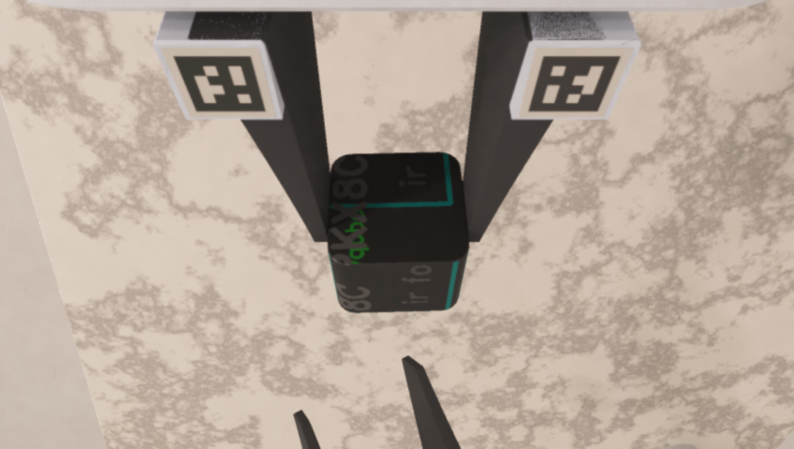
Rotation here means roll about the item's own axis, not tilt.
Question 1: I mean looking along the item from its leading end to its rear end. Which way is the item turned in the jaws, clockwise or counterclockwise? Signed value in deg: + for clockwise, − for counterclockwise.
2

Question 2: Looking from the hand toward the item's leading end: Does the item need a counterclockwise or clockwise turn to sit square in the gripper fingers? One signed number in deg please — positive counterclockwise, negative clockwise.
-2
